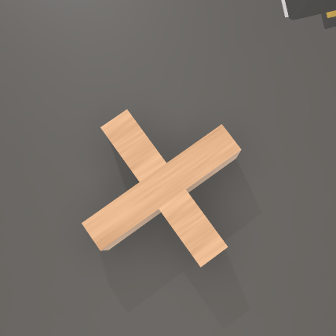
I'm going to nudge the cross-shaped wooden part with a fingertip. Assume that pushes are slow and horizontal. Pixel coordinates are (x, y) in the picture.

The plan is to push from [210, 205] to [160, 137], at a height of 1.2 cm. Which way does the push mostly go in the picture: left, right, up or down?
up

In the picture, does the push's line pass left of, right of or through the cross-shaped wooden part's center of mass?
Right of it

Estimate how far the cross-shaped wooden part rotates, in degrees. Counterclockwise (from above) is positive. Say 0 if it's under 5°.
40
